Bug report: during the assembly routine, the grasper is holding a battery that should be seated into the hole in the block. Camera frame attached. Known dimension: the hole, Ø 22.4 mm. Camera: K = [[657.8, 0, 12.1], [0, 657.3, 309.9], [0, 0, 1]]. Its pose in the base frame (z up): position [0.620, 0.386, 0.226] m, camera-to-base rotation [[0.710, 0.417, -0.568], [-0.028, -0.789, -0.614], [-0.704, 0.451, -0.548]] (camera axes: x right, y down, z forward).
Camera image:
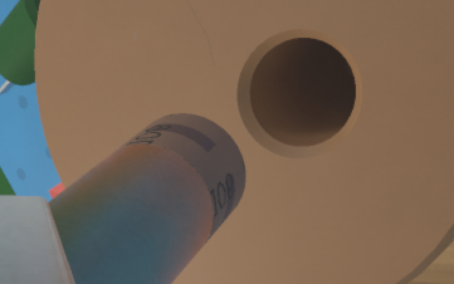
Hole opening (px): [295, 96]
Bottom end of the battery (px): [186, 172]
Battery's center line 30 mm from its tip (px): [103, 250]
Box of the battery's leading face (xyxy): [131, 112, 246, 226]
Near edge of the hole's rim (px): [344, 67]
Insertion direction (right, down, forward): [0.70, -0.45, 0.55]
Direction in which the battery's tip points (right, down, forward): [0.57, -0.52, 0.64]
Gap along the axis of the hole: 41.1 mm
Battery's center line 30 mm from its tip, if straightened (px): [73, 239]
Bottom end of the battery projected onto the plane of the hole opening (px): [296, 105]
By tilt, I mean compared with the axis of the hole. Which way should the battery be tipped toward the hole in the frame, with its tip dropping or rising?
dropping
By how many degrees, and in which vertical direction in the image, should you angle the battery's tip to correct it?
7° down
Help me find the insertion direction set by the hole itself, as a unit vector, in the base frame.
[0.00, 0.00, -1.00]
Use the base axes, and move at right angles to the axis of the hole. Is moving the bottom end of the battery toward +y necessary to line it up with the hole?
Yes
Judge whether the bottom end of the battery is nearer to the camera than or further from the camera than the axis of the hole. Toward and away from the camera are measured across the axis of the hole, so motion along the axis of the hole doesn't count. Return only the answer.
Further
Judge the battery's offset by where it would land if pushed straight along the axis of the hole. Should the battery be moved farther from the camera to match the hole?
No
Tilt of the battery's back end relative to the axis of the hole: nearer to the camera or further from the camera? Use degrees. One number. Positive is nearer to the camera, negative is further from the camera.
8
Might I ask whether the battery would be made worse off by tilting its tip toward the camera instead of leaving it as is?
No
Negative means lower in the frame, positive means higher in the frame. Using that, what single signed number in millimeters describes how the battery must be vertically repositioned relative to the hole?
+1.7 mm
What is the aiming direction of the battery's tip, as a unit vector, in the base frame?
[-0.18, 0.00, -0.98]
